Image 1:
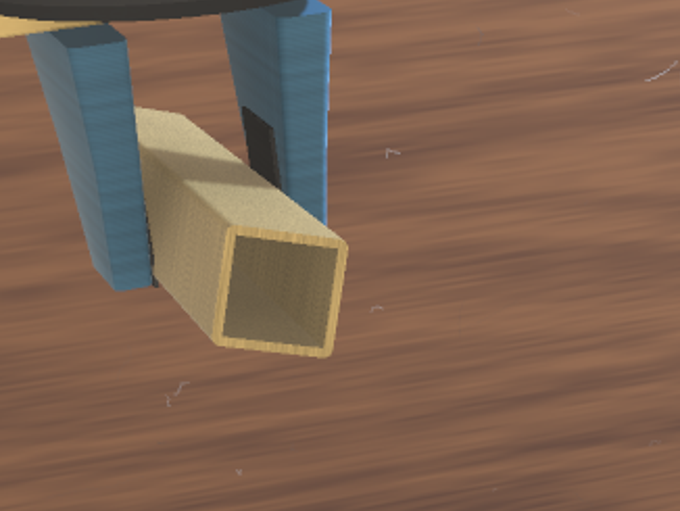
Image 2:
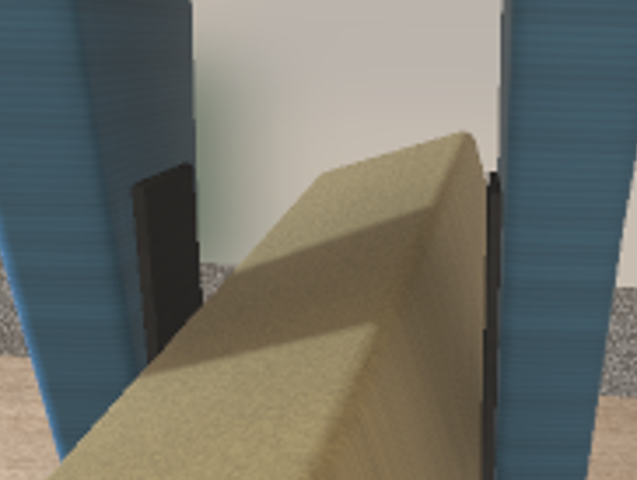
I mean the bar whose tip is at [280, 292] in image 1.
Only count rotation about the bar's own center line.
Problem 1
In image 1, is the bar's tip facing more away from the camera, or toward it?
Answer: Toward

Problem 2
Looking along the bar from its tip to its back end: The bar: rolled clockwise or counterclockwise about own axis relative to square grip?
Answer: Clockwise
